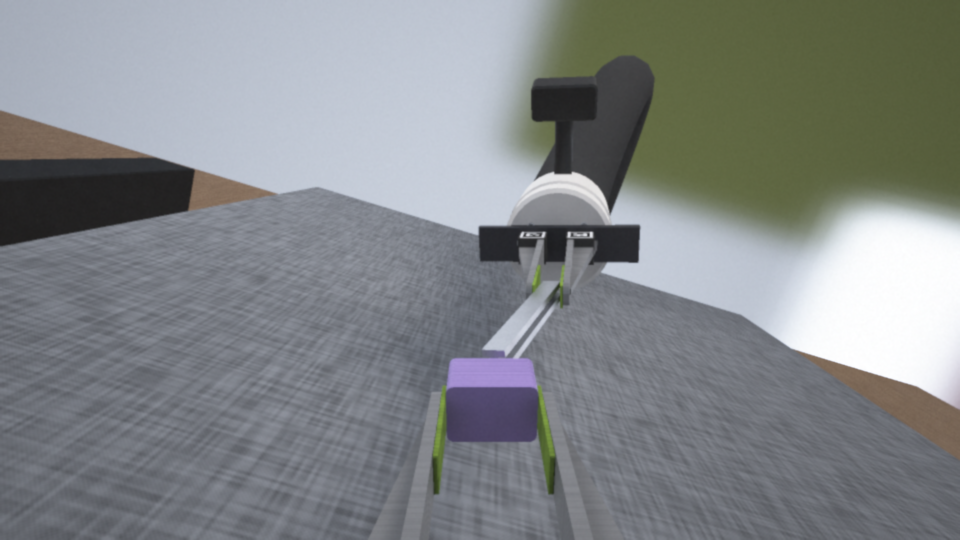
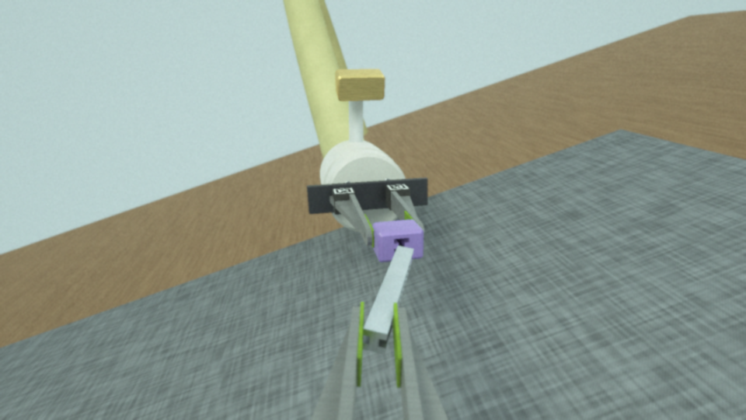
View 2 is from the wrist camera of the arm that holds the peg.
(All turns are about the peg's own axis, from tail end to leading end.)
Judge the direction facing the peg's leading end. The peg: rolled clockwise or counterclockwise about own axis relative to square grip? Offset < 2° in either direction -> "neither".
Counterclockwise
